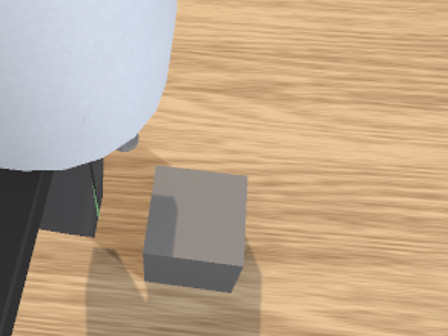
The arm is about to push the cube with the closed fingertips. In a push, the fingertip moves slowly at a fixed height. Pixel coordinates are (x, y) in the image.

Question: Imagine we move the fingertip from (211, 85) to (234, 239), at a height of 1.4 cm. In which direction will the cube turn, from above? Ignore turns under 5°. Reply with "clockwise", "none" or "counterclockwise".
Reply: clockwise

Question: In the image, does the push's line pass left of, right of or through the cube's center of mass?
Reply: Right of it

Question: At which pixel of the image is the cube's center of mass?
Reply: (194, 230)

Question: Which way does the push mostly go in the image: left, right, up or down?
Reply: down
